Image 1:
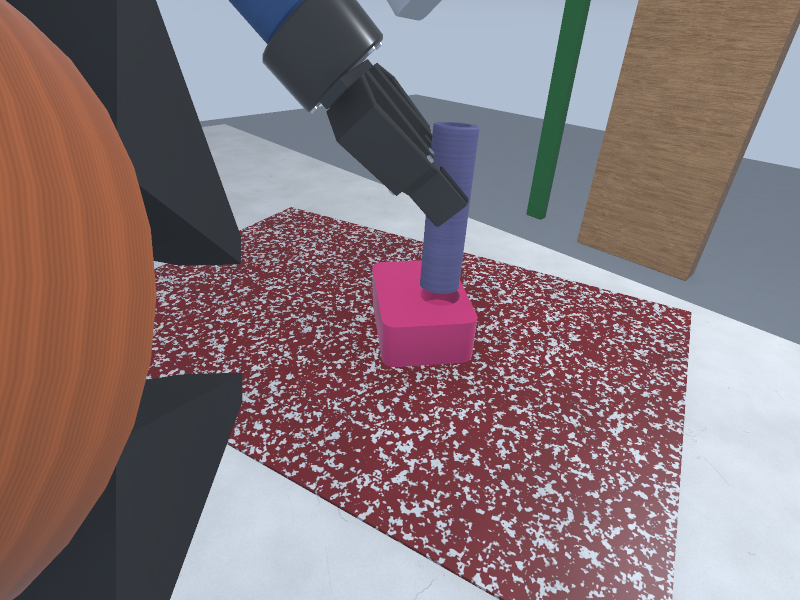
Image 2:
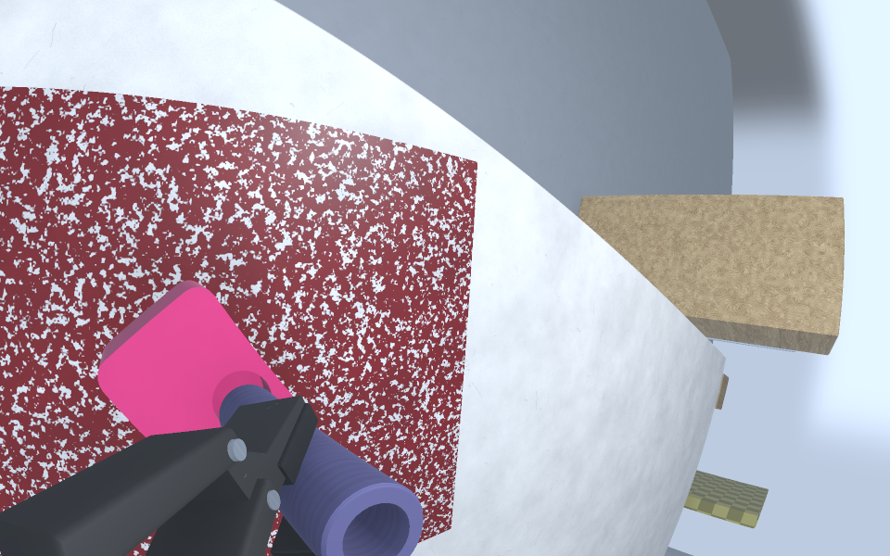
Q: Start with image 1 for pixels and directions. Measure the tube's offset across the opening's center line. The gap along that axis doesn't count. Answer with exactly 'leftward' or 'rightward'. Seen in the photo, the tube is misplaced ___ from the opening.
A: leftward
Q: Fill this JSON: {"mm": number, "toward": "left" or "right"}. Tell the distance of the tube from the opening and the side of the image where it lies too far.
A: {"mm": 1.0, "toward": "left"}
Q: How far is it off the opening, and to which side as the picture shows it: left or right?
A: 1.0 mm to the left
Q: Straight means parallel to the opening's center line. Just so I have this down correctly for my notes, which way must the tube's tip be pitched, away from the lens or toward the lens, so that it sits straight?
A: Away
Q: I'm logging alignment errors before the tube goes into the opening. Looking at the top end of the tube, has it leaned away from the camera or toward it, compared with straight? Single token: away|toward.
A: away
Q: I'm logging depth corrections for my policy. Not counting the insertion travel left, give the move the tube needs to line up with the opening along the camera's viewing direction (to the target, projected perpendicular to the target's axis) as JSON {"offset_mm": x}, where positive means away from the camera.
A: {"offset_mm": 3.1}
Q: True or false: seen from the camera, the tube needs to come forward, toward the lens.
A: False
